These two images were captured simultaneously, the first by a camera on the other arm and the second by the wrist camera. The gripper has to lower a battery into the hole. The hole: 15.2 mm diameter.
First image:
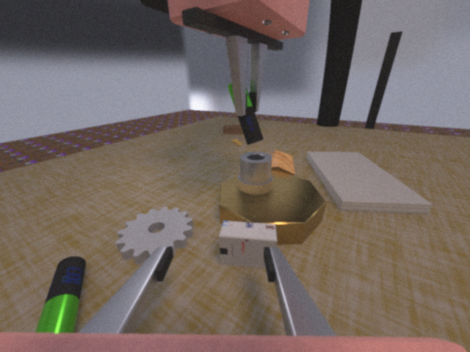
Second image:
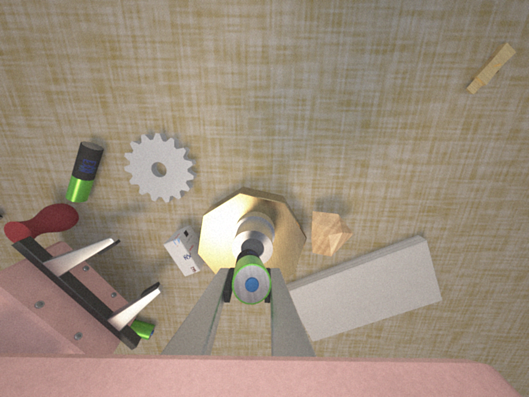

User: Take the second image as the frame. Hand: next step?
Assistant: Swing the battery's tail end 3° to the left and 27° away from the viewer, pivoting on its tip. Move the battery 1.7 mm to the right. Then slide it straight in.
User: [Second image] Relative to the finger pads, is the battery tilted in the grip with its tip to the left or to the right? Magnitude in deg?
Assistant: 7° left
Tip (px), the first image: (255, 142)
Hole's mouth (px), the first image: (256, 156)
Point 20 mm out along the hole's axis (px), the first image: (256, 134)
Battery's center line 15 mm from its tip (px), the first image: (249, 125)
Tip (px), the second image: (247, 260)
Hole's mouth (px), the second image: (252, 249)
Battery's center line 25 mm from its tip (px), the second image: (249, 269)
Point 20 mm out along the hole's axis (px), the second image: (249, 268)
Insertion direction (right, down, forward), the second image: [0.02, -0.31, 0.95]
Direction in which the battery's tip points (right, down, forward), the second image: [-0.11, 0.15, 0.98]
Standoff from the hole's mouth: 13.3 mm
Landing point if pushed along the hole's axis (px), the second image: (249, 248)
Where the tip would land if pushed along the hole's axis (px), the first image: (255, 157)
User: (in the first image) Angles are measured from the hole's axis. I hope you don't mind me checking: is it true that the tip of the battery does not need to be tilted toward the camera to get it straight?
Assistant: Yes
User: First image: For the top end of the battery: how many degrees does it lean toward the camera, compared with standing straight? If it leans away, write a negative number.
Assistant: -19°
